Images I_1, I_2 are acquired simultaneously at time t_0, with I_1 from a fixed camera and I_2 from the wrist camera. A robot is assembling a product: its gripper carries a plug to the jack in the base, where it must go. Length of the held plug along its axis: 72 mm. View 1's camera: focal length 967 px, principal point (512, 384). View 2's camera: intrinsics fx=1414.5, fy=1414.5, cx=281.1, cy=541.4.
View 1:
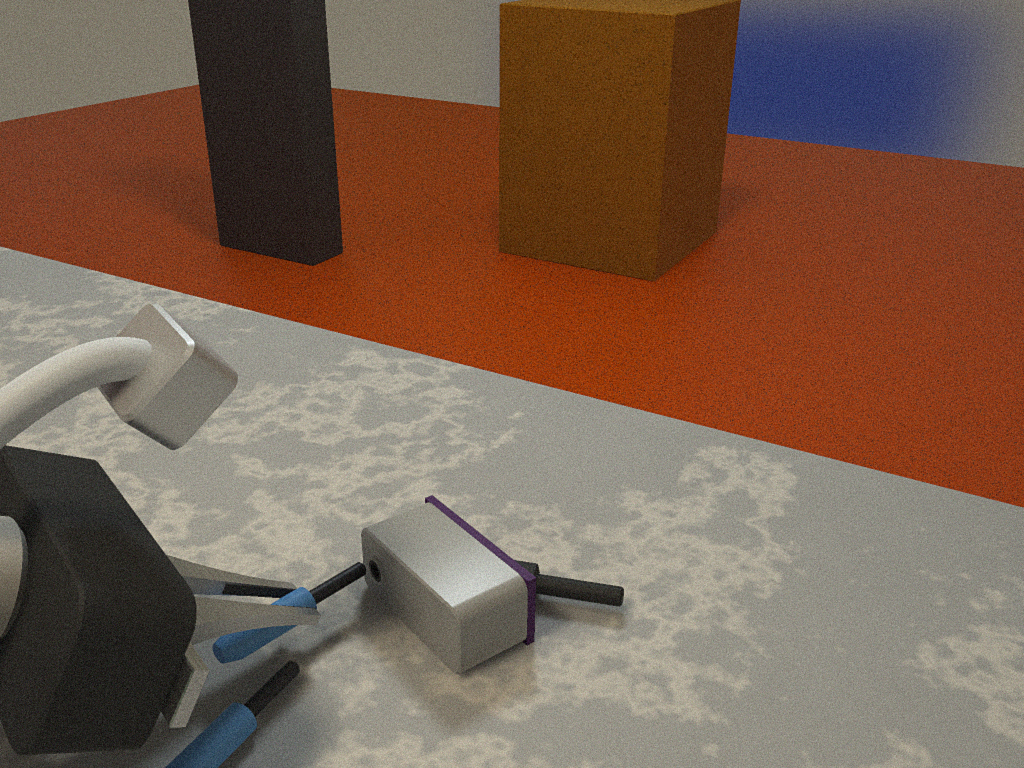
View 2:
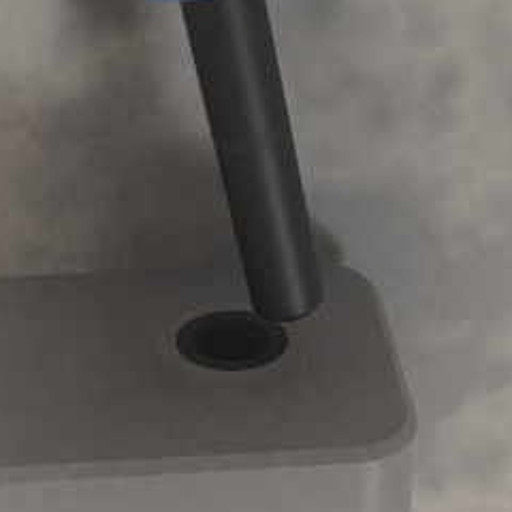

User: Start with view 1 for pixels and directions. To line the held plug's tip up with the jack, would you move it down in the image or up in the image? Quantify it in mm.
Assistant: 3.4 mm down
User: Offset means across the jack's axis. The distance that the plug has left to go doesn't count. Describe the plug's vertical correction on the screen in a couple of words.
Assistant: Move it down
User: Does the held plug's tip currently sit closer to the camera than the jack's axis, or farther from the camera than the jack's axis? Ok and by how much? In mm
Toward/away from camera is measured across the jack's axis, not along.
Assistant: 3.9 mm farther
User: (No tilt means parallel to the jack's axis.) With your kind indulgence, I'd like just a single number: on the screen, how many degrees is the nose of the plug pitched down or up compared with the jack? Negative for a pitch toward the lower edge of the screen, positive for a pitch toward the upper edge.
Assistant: +7.1°
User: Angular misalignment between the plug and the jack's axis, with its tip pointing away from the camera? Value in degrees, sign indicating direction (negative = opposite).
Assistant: 8.5
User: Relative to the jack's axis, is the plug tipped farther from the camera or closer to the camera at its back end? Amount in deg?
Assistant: 8.5° closer
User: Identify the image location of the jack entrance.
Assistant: (375, 571)
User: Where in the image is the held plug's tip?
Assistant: (362, 567)
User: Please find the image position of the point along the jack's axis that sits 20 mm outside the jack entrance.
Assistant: (333, 588)
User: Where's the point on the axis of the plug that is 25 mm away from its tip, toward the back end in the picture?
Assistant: (316, 595)
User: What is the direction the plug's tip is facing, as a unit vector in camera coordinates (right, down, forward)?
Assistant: [0.66, -0.33, 0.68]
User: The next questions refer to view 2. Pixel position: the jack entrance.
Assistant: (232, 339)
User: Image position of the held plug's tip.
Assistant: (290, 308)
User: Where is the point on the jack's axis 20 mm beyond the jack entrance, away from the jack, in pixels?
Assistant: (227, 124)
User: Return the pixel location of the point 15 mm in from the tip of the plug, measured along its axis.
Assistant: (255, 151)
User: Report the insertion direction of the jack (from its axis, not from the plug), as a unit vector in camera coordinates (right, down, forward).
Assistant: [0.00, 0.77, 0.64]
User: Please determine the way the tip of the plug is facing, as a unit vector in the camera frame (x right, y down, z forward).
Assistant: [0.19, 0.74, 0.65]
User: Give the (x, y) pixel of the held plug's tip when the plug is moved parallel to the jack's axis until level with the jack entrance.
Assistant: (289, 337)
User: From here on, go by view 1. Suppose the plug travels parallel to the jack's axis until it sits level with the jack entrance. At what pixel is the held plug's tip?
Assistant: (369, 565)
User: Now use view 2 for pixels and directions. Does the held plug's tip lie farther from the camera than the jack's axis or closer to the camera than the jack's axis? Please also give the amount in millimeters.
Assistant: 0.3 mm farther
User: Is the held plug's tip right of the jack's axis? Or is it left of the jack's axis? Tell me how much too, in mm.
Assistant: 5.1 mm right
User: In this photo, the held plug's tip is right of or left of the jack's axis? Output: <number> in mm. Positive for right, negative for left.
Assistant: 5.1
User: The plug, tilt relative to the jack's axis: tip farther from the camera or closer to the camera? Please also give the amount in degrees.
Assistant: 1.0° farther
